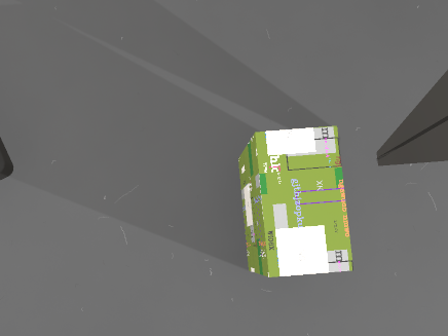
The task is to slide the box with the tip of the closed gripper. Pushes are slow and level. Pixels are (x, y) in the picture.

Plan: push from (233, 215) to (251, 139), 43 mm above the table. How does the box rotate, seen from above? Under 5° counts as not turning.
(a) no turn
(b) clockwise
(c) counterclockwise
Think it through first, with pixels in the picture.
In the picture, it goes mostly up.
The center of mass is at (287, 206).
The push's line passes left of the center of mass.
Pushing up, left of the center of mass, turns it clockwise.
Answer: b
